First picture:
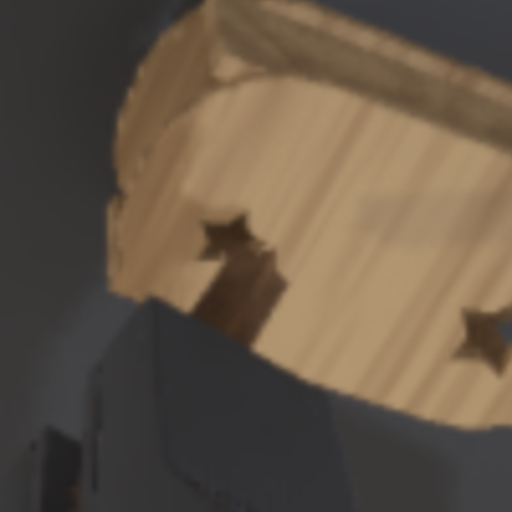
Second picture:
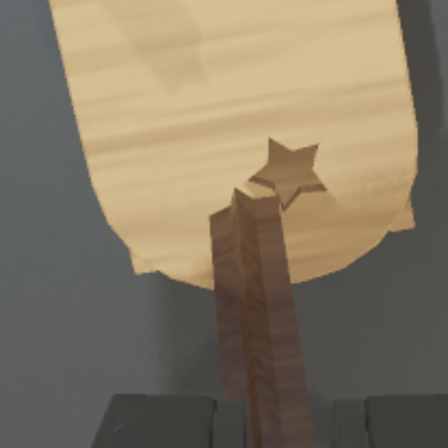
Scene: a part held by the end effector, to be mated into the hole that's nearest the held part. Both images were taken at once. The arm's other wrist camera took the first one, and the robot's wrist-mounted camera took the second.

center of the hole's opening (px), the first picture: (230, 243)
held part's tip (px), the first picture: (257, 270)
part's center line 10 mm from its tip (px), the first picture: (232, 309)
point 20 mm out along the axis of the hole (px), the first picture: (244, 338)
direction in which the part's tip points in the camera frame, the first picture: [0.32, -0.50, 0.81]
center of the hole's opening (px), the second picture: (289, 173)
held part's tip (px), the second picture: (246, 214)
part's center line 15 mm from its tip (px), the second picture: (258, 317)
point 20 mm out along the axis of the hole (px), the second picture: (287, 237)
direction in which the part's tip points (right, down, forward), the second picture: [-0.10, -0.55, 0.83]
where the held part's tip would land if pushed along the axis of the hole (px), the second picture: (251, 177)
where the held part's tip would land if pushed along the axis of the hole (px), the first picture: (247, 215)

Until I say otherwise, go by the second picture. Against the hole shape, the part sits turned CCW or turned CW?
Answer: CW

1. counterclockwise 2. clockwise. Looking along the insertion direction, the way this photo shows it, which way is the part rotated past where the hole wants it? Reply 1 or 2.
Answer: 2

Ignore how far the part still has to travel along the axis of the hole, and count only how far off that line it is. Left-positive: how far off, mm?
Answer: 4.3 mm

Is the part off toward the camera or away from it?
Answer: away

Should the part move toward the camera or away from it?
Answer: toward

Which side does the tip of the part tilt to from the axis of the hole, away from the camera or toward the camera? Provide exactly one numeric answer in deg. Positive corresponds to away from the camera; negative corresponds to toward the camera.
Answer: -20.3

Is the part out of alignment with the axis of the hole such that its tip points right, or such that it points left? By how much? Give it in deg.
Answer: left, 8.0°

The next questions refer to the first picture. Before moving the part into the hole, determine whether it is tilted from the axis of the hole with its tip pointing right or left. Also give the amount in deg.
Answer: right, 19.5°
